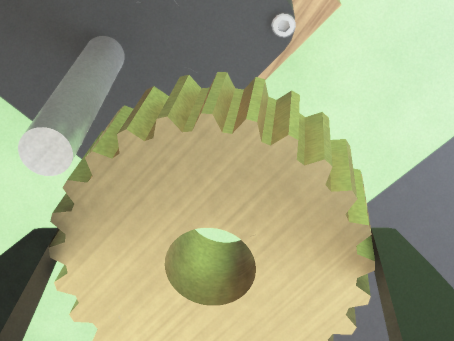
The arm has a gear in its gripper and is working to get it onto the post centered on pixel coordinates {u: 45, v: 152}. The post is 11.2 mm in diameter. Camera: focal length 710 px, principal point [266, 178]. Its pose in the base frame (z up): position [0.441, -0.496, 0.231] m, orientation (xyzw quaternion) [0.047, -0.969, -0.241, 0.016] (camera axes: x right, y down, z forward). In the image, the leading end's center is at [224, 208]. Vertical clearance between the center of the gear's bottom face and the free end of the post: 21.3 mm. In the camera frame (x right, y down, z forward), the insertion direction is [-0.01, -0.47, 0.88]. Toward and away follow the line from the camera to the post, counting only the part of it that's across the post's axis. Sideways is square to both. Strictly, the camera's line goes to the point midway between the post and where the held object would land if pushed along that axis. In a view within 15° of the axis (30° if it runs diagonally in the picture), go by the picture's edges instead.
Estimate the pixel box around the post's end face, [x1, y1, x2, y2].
[18, 127, 72, 176]
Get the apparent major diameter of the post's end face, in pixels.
56 px
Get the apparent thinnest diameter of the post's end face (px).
47 px
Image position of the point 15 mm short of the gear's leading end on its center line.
[213, 251]
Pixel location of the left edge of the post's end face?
[18, 143]
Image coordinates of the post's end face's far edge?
[39, 174]
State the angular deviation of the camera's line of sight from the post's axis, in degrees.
30 degrees
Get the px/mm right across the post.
5.1
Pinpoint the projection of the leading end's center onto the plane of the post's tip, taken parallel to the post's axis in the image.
[228, 156]
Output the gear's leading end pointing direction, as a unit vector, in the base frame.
[-0.07, 0.04, -1.00]
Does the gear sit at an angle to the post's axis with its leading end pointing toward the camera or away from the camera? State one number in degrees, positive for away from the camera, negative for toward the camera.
+1
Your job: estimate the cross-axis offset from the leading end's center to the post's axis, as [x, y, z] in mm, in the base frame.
[37.4, 2.6, 0.0]
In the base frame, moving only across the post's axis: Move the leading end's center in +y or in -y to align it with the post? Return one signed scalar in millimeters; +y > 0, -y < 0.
+3
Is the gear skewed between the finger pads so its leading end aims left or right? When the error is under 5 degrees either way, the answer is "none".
none
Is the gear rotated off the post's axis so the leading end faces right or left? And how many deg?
Right, 4 degrees
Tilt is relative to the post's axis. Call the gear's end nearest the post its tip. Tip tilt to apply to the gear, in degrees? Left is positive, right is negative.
+4°
